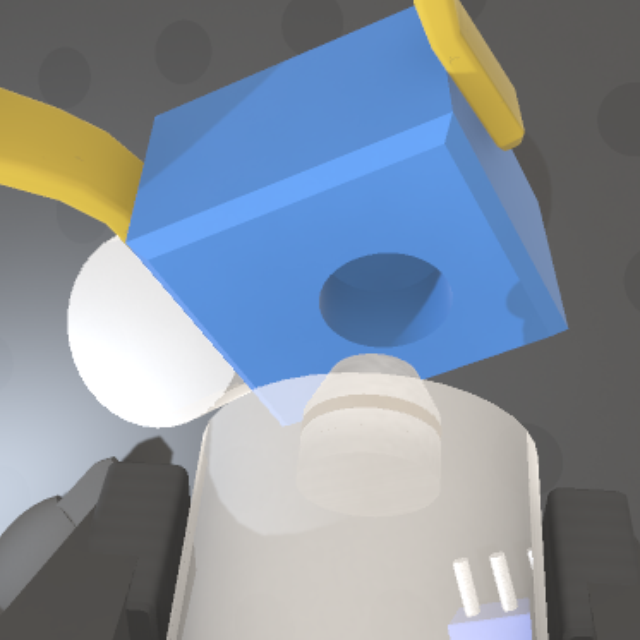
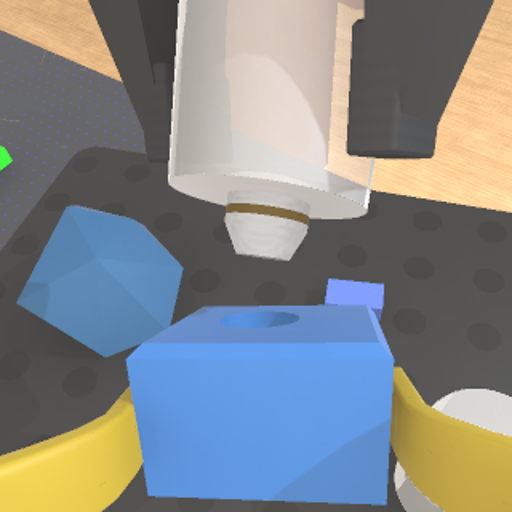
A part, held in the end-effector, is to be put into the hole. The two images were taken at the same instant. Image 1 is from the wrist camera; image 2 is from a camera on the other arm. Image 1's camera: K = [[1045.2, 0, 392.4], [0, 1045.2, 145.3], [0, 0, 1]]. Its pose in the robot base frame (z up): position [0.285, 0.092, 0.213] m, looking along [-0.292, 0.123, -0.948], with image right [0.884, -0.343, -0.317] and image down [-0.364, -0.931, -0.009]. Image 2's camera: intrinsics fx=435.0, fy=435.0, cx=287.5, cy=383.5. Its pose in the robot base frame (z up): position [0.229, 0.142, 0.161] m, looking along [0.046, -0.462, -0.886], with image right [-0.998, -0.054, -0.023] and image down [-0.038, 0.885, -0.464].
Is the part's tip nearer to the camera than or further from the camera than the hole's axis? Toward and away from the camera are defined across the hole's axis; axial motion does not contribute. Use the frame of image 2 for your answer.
nearer
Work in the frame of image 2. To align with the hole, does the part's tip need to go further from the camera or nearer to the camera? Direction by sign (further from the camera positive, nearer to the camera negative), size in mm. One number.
1
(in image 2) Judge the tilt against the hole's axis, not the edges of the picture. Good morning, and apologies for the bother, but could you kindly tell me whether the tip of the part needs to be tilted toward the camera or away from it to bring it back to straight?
Away
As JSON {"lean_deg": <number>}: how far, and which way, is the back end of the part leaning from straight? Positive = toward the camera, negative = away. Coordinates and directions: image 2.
{"lean_deg": -5.4}
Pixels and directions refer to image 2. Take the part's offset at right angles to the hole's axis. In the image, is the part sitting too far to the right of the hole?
Yes
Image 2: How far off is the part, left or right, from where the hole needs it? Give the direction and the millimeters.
1 mm right
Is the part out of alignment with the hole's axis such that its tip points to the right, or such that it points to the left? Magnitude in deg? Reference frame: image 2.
left, 9.7°
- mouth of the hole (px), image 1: (385, 302)
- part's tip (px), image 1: (374, 377)
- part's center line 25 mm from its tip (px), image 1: (361, 601)
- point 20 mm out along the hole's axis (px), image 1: (392, 434)
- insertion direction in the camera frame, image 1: [-0.04, -0.60, 0.80]
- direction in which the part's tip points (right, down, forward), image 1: [0.04, -0.73, 0.68]
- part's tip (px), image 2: (262, 257)
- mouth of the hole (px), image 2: (259, 319)
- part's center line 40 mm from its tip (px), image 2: (290, 11)
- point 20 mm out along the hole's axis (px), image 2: (253, 212)
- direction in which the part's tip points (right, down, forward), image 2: [-0.13, 0.96, 0.24]
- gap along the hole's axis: 12 mm
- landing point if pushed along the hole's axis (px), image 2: (265, 319)
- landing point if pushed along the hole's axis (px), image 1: (371, 301)
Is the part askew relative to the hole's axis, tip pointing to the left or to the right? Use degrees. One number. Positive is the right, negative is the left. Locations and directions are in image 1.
5.1
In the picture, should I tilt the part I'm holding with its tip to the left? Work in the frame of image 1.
Yes
